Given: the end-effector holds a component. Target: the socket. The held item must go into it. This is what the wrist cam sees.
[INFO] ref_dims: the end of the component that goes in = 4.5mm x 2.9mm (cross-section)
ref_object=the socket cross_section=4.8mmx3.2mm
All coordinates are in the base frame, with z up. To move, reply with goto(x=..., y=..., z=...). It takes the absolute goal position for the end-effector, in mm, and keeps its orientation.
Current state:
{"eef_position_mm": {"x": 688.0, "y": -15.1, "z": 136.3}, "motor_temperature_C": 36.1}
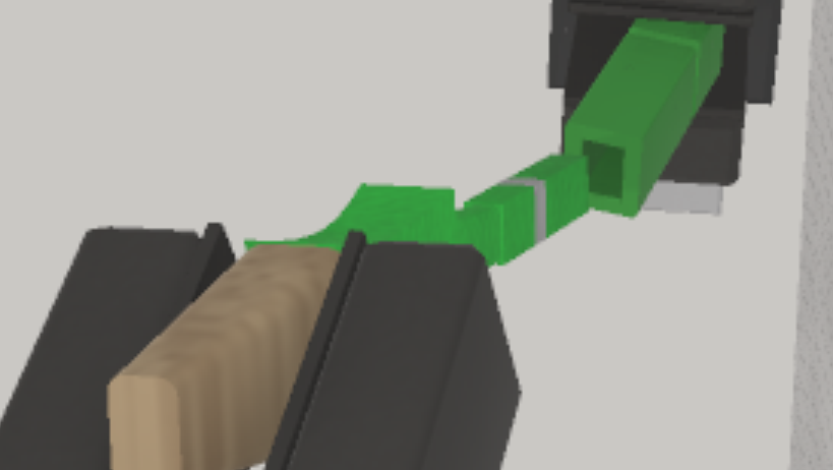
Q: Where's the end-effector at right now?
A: {"x": 688.0, "y": -15.1, "z": 136.3}
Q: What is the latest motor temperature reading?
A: 36.1 C
